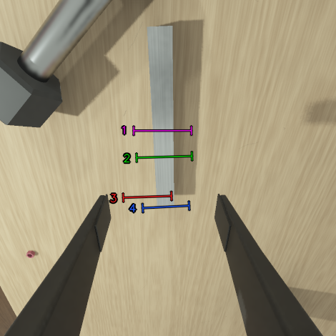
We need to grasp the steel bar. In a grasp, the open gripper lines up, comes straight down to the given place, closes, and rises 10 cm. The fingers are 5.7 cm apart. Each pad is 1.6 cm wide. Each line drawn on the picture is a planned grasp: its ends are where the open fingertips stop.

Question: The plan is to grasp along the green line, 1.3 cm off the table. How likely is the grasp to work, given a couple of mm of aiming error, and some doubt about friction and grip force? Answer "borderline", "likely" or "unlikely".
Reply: likely
